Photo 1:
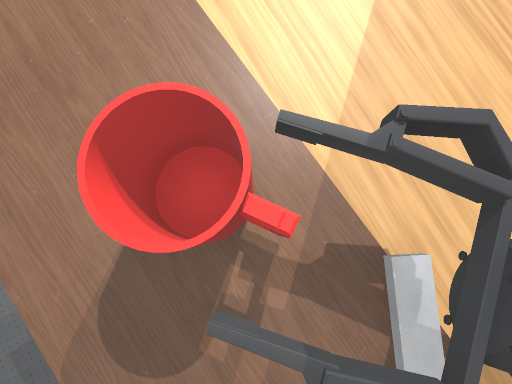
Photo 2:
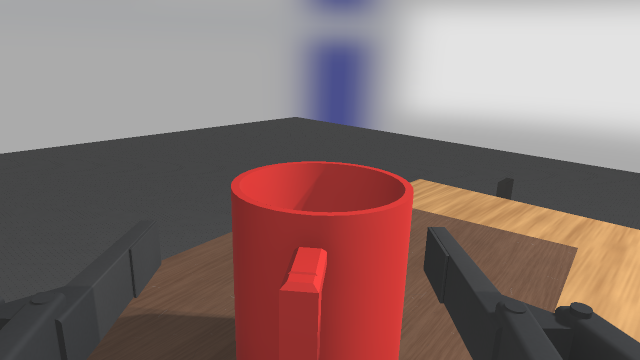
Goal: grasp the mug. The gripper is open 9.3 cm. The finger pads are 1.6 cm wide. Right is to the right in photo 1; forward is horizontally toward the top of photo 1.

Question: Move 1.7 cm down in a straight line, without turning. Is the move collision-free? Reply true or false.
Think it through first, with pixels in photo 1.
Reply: Path of the gripper's tip: (245, 216) to (247, 218)
Height above the table: 8.7 cm to 7.1 cm
Nothing is in the way.
Answer: true
